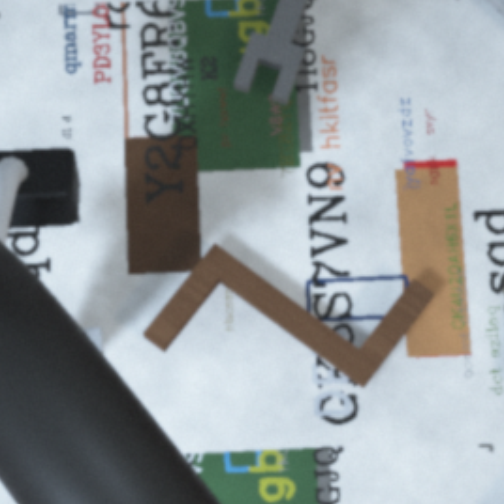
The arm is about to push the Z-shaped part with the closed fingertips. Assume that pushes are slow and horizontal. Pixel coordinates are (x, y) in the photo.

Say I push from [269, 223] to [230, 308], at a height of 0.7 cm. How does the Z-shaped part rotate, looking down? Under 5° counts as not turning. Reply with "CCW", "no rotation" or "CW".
CCW
